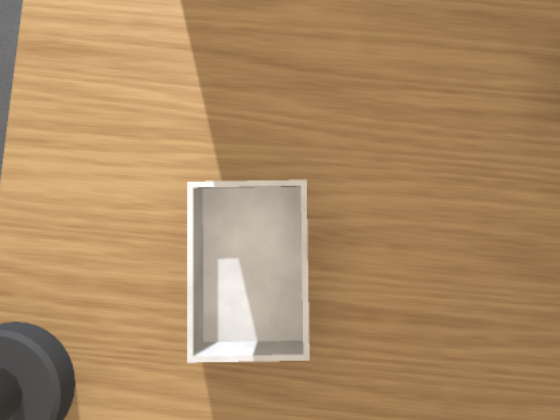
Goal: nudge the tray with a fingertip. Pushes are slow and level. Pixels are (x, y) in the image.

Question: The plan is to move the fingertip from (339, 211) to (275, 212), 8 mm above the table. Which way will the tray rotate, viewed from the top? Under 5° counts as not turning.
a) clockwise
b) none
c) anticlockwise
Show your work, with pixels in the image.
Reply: In the image, it goes mostly left.
The center of mass is at (251, 265).
The push's line passes above the center of mass.
Pushing left, above the center of mass, turns it counterclockwise.
Answer: c
